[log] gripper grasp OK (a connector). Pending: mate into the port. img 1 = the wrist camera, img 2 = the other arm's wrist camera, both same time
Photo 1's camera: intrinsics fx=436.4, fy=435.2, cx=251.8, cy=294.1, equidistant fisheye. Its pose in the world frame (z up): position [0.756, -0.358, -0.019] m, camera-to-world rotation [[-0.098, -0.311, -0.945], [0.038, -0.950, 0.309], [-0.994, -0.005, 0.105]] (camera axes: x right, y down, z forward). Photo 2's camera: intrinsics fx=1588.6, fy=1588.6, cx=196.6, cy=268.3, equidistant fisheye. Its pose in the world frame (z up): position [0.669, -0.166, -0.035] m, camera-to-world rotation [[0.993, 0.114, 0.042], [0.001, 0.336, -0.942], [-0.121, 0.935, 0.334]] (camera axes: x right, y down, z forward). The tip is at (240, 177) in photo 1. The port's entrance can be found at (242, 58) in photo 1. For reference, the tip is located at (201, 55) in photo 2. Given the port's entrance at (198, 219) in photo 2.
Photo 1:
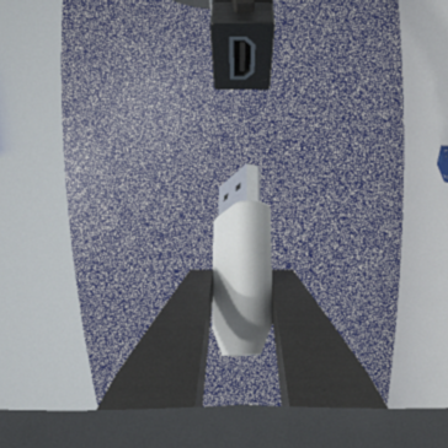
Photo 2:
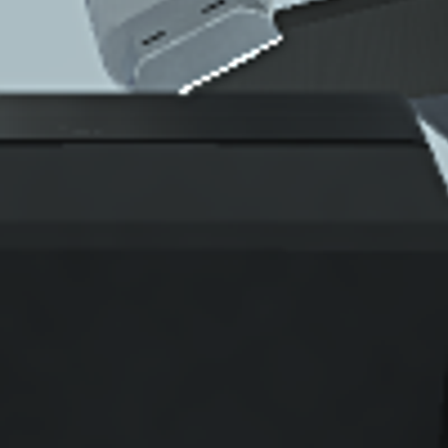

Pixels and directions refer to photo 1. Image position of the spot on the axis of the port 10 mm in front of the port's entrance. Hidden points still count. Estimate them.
(242, 82)

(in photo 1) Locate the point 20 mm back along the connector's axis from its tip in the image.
(240, 261)

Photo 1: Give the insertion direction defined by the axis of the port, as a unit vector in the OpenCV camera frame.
[-0.01, -0.95, 0.31]

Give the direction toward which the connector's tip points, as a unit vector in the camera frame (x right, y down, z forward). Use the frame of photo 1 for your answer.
[-0.01, -0.98, 0.18]

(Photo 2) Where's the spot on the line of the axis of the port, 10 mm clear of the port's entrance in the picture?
(198, 168)

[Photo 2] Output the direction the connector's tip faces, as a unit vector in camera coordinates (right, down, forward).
[0.13, 0.38, -0.92]

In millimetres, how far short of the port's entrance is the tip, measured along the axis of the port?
41.5 mm

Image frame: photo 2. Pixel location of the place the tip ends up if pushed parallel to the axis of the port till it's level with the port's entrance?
(199, 221)

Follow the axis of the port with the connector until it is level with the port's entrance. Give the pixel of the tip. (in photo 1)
(241, 58)

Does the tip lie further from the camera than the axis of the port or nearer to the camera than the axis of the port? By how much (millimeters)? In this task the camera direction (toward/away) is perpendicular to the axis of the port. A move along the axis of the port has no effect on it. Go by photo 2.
0.1 mm further

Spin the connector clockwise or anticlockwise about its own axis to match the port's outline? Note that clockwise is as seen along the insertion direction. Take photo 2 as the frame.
anticlockwise

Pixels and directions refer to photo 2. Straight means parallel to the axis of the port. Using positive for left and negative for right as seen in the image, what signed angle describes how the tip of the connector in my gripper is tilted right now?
-8°

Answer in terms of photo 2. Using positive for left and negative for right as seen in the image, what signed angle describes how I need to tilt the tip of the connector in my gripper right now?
8°

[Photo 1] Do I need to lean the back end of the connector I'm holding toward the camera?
Yes.

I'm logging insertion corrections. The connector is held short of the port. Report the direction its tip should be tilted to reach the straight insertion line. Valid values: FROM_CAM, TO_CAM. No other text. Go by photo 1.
FROM_CAM

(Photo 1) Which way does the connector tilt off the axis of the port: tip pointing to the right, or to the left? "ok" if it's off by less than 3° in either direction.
ok
